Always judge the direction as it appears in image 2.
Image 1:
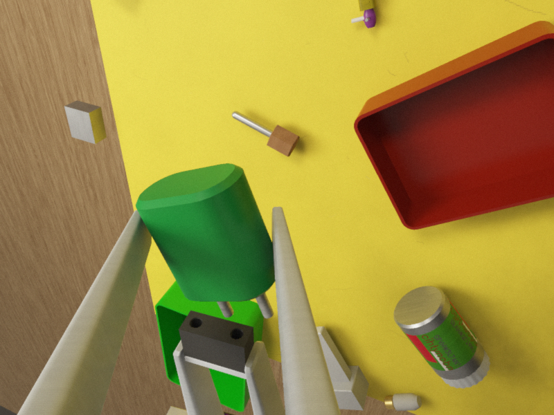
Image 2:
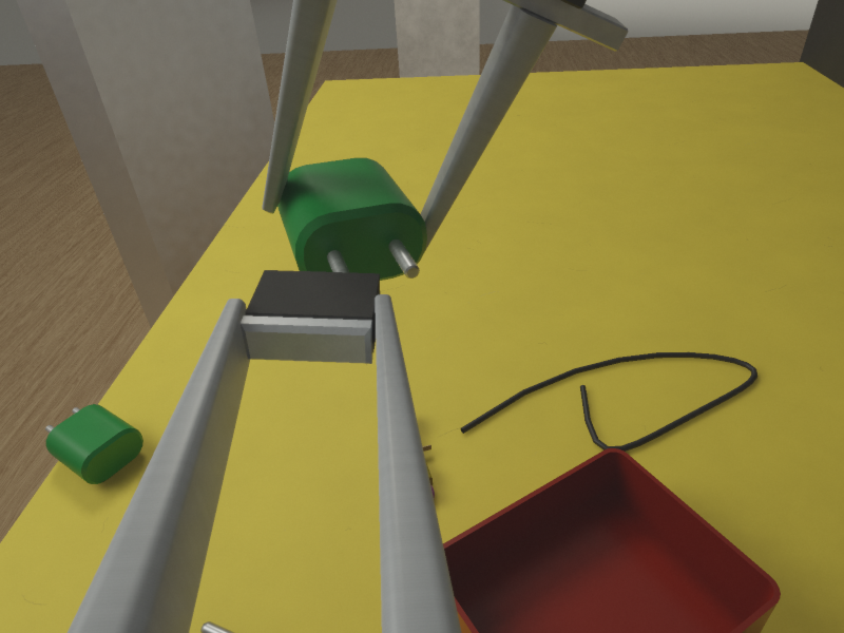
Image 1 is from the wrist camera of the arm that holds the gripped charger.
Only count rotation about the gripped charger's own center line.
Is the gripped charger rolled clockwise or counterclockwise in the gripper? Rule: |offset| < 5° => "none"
counterclockwise
